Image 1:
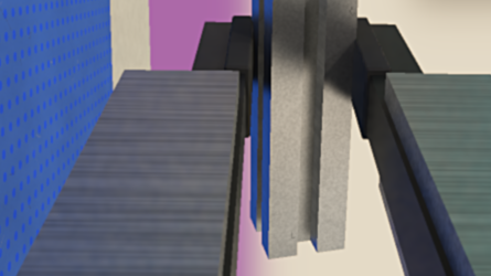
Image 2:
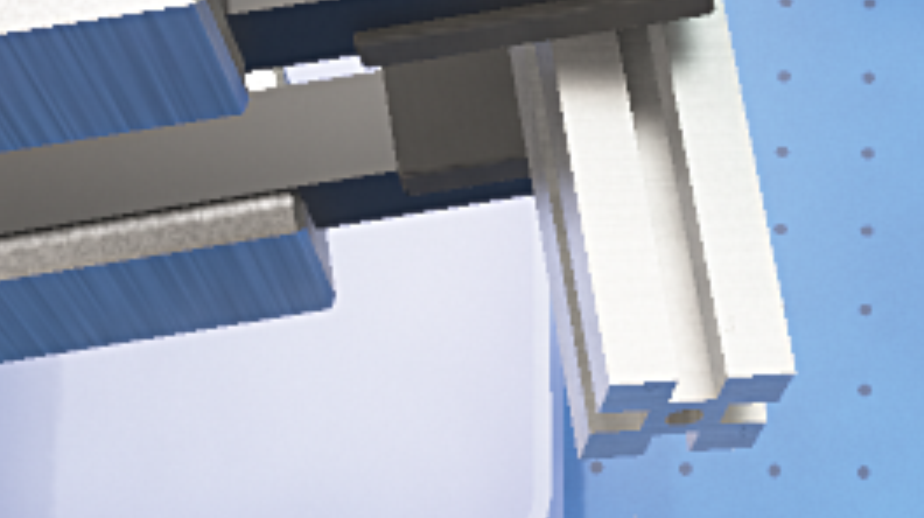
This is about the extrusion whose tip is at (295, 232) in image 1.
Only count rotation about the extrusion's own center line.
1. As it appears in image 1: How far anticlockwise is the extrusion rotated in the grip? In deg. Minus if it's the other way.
14.4

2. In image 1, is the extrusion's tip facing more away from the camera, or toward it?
Away

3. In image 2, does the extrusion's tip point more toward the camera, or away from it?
Toward

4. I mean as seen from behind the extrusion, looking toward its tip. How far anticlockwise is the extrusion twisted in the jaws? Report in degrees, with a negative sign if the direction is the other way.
14.4
